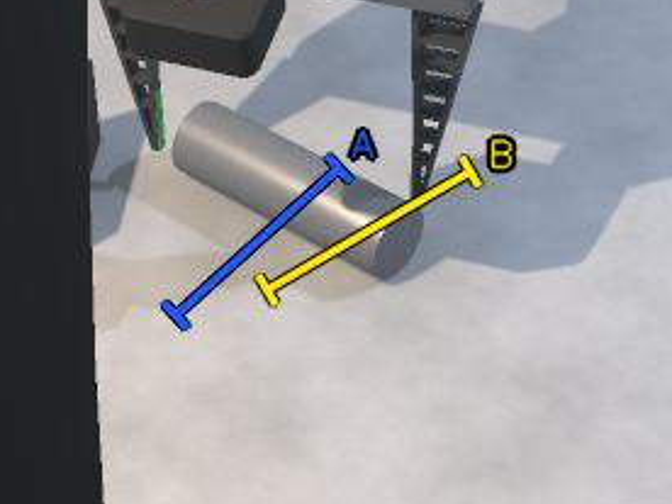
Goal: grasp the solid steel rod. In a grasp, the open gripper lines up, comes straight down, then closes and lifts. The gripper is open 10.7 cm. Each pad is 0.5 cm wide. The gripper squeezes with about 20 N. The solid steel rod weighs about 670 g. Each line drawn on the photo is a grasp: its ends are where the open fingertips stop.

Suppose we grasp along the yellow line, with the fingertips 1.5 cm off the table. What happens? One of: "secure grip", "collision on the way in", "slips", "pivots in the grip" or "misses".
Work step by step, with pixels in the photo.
Open fingertips: (267, 290) and (470, 171)
Way in: clear.
The fingers overlap it by 1.7 cm from their tips.
Width at the pads: 3.3 cm
Once gripped, the pads press on it about 10° from head-on.
Weight: about 670 g
Center of mass: (295, 187), 3.9 cm horizontally from the middle of where it's gripped
That's more twist than the pads can resist.
Answer: pivots in the grip
